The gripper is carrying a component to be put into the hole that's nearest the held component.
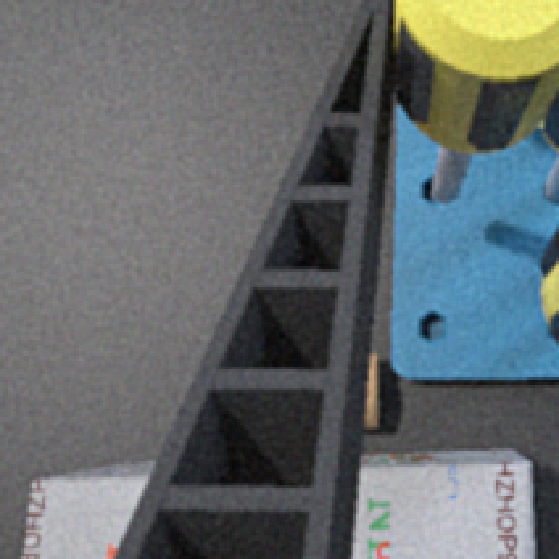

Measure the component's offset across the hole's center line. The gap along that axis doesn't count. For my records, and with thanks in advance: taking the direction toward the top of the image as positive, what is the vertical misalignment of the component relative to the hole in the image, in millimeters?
-5 mm
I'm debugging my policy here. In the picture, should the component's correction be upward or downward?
Upward
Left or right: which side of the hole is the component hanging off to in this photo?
right
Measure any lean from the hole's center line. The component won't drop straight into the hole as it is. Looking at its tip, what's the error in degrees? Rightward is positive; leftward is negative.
-2.6°
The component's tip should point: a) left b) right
b
